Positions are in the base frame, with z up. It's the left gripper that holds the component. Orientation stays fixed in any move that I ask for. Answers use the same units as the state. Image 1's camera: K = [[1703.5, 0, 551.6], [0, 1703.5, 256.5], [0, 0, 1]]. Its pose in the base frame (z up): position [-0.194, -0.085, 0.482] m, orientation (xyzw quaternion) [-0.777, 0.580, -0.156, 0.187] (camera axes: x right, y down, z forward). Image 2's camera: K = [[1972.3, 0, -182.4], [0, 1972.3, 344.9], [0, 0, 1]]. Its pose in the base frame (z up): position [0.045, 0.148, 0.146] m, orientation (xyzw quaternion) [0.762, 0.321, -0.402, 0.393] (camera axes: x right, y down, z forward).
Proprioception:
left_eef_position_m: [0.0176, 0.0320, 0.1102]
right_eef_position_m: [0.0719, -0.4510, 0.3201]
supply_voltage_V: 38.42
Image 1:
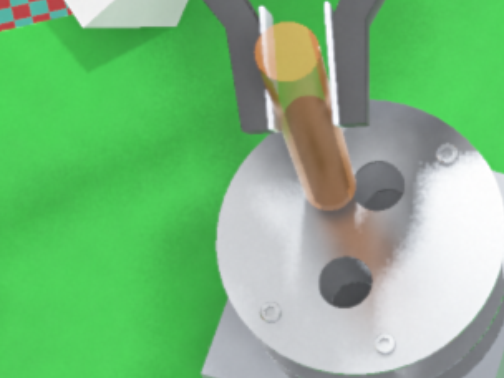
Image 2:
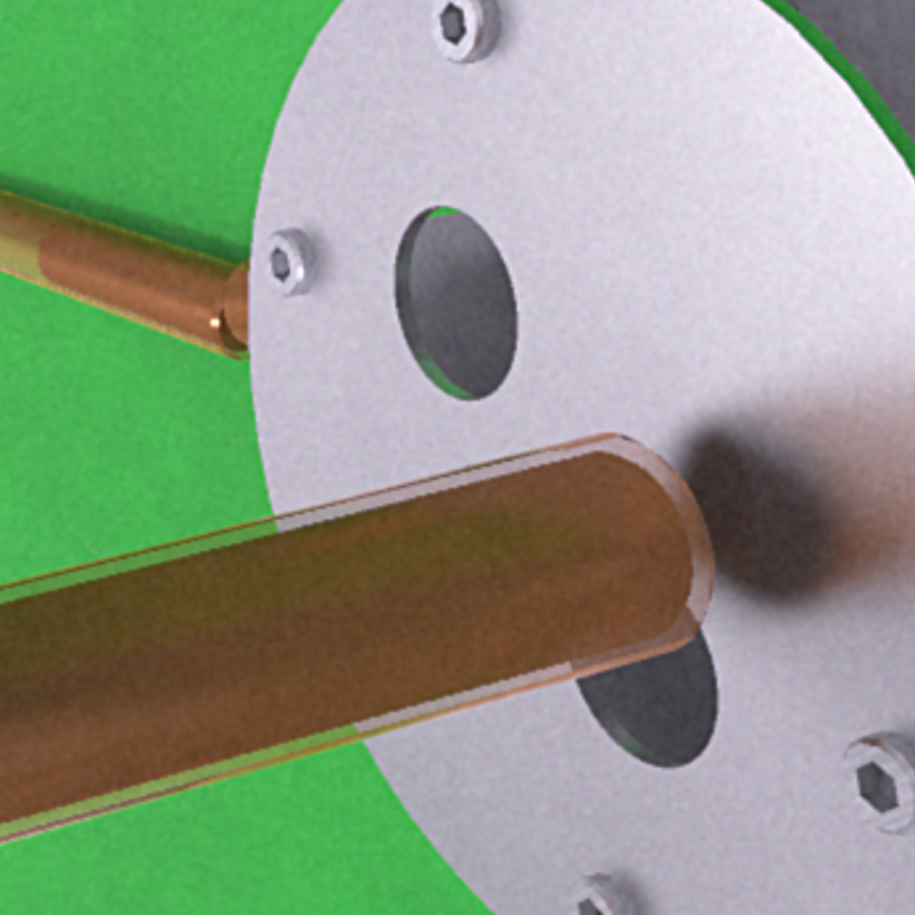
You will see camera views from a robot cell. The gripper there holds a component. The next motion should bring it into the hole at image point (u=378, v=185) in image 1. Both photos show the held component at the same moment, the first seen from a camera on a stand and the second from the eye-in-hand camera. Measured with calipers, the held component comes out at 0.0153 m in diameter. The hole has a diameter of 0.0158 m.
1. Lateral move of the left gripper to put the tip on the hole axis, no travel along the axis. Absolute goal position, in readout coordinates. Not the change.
[0.0229, 0.0196, 0.1112]
